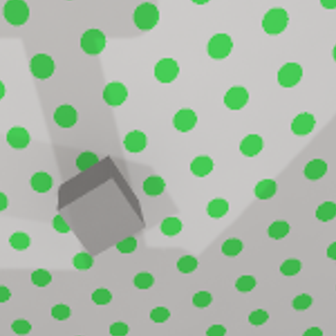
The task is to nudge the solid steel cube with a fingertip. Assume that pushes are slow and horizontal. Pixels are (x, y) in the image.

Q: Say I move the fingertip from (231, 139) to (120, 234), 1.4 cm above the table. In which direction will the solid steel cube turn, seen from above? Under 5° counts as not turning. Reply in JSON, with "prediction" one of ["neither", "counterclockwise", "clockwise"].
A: {"prediction": "clockwise"}
